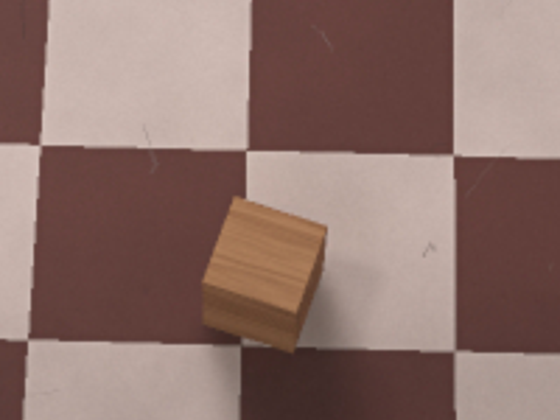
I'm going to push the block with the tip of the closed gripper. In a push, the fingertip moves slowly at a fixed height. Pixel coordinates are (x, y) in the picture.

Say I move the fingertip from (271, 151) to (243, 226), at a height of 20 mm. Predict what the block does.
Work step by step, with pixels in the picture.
In the picture, it goes mostly down.
The center of mass is at (264, 276). Projected to the push's height, it's at (264, 266).
The push's line passes left of the center of mass.
Pushing down, left of the center of mass, turns it counterclockwise.
Answer: It slides, and turns counterclockwise by about 30° (seen from above).
